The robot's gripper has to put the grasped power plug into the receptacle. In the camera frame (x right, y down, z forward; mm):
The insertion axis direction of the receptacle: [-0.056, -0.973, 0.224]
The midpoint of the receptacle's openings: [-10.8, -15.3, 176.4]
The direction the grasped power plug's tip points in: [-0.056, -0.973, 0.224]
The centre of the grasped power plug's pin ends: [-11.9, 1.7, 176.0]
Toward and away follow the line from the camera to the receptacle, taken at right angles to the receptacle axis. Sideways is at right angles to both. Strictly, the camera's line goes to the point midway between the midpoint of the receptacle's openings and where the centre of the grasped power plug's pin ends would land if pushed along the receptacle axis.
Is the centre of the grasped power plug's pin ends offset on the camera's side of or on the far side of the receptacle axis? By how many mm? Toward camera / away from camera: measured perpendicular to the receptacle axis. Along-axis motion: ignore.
Far side, 3.5 mm

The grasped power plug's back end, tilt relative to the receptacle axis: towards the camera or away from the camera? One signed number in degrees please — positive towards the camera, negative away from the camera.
0.0

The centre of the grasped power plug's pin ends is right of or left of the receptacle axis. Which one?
Left
